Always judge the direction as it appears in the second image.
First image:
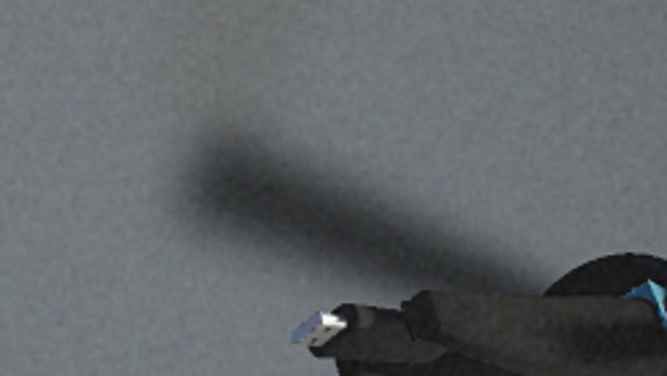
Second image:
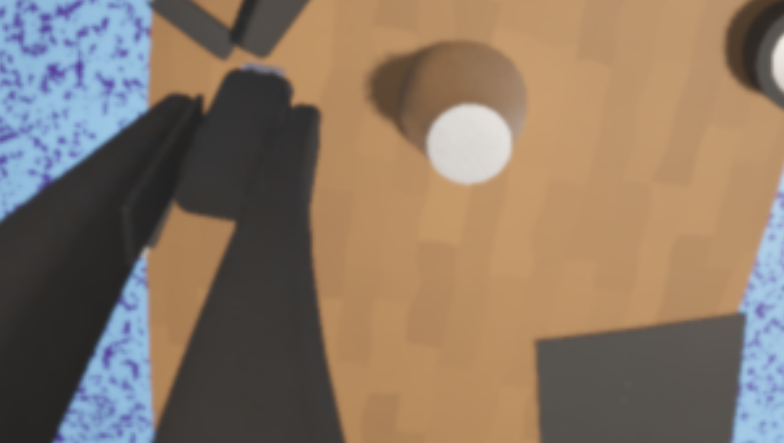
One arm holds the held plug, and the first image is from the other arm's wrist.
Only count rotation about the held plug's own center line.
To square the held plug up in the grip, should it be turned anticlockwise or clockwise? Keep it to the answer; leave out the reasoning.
anticlockwise
